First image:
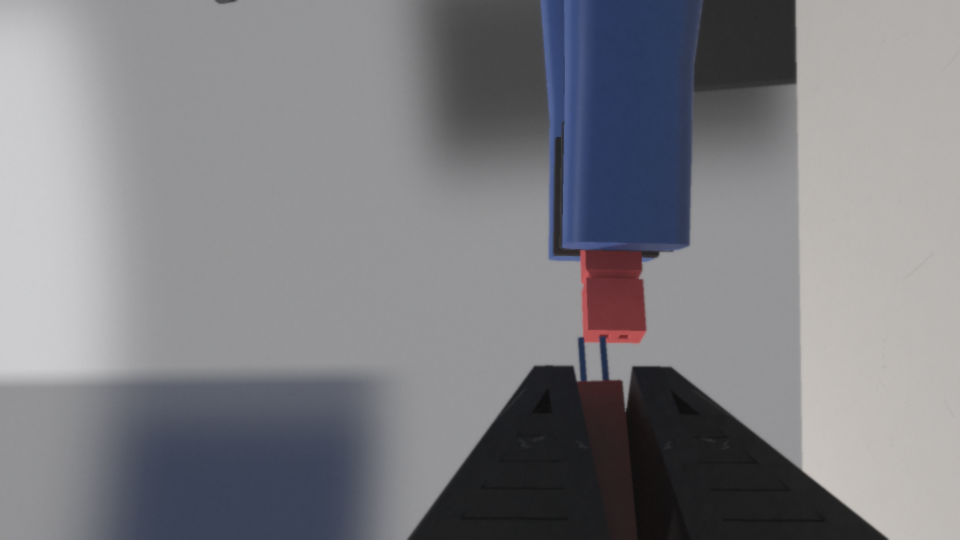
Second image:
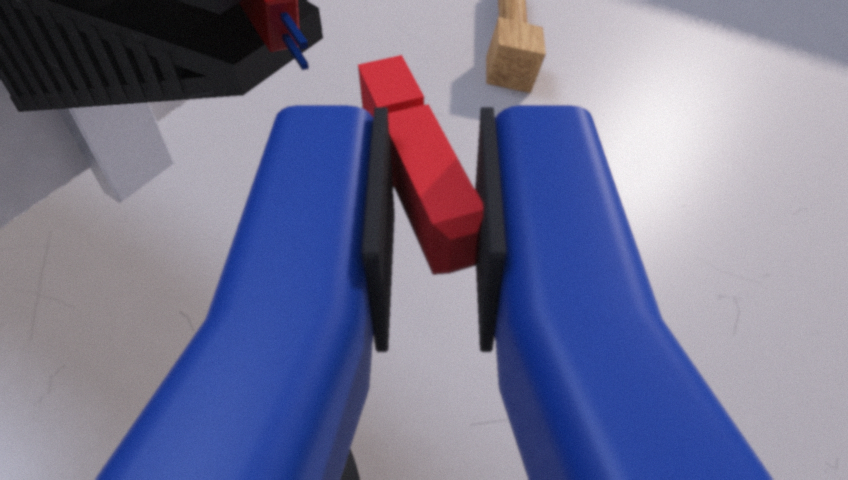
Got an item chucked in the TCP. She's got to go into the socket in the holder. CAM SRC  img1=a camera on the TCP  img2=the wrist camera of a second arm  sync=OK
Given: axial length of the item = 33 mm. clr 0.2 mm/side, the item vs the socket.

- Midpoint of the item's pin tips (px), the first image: [591, 338]
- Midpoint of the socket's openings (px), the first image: [614, 336]
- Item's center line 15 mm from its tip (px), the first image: [600, 460]
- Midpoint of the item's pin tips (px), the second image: [304, 56]
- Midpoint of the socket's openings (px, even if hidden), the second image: [382, 87]
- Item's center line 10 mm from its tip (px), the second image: [272, 8]
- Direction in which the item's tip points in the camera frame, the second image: [0.47, 0.68, -0.56]
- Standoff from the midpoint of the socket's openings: 2.8 mm
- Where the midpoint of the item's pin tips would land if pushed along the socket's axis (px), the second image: [311, 72]
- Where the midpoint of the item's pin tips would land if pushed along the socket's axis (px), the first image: [590, 316]
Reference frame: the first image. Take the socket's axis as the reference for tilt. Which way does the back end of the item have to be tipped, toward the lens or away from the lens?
Away from the lens
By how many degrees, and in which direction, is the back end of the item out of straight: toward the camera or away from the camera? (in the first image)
8°, toward the camera
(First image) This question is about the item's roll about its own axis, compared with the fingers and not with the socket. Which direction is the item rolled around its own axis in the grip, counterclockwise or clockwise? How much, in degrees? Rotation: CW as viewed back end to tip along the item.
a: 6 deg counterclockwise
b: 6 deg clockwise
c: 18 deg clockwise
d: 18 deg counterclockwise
a
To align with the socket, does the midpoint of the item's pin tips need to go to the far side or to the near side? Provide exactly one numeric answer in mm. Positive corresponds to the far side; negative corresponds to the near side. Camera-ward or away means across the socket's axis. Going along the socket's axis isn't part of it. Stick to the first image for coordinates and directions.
7.8
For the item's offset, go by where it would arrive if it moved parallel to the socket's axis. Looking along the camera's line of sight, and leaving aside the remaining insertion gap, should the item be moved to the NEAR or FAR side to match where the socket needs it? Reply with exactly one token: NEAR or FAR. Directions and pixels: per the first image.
FAR
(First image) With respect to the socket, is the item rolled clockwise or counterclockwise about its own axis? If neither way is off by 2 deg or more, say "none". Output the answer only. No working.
Counterclockwise
